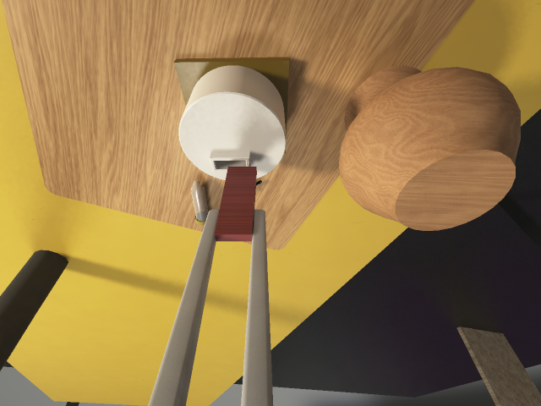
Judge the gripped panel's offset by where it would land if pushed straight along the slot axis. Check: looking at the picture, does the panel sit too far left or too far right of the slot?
Too far right

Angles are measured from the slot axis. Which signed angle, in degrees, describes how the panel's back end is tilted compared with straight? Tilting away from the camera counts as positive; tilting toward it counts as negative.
-5°

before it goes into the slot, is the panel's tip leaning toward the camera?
no
